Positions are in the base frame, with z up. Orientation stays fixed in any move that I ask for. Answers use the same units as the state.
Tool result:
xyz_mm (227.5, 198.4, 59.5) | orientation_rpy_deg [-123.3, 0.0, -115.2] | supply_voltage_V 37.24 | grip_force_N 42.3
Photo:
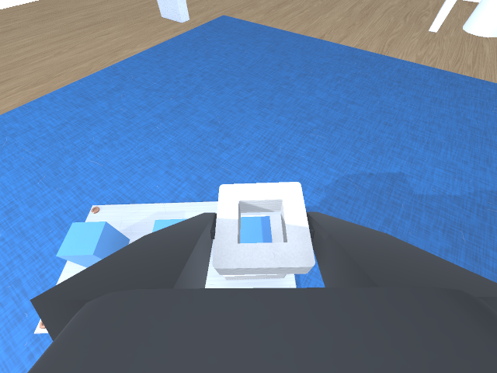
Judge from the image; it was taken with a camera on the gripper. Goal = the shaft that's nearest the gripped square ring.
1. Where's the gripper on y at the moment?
198.4
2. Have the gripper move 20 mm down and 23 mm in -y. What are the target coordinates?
(227.5, 175.4, 39.5)
